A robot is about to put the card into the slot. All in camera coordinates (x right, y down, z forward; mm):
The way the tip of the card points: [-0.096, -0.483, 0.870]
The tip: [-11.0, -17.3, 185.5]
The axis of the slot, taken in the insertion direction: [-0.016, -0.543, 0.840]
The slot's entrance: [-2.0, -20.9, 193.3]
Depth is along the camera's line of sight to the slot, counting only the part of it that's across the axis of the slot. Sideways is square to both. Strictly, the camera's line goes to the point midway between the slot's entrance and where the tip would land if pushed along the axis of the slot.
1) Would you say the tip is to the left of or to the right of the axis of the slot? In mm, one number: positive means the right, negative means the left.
-9.2

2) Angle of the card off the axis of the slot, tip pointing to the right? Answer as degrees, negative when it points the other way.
-4

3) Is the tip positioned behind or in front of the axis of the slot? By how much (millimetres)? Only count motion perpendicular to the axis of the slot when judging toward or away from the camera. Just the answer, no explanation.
in front, 0.8 mm

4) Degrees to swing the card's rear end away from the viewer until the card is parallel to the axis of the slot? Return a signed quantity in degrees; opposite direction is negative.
4
